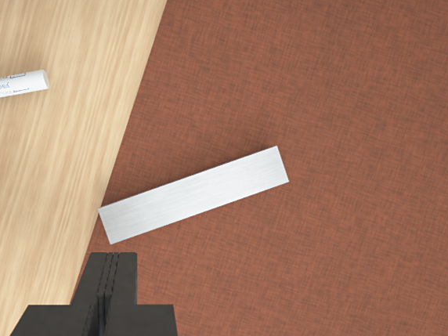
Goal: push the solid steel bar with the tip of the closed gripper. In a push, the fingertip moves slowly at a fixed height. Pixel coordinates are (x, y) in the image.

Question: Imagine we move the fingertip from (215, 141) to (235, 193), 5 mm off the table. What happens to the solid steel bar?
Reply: It slides, and turns clockwise by about 25° (seen from above).
